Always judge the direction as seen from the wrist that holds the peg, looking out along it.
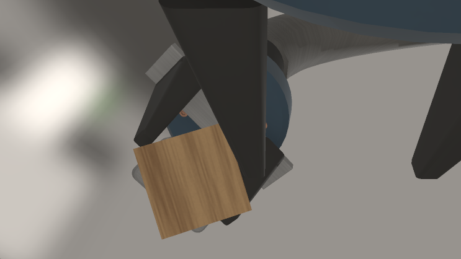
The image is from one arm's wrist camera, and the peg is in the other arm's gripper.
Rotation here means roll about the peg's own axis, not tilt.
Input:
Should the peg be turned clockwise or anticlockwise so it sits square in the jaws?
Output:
Clockwise

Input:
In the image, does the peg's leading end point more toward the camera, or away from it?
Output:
Toward

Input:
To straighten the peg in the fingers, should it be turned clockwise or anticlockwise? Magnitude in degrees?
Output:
Clockwise, 29°
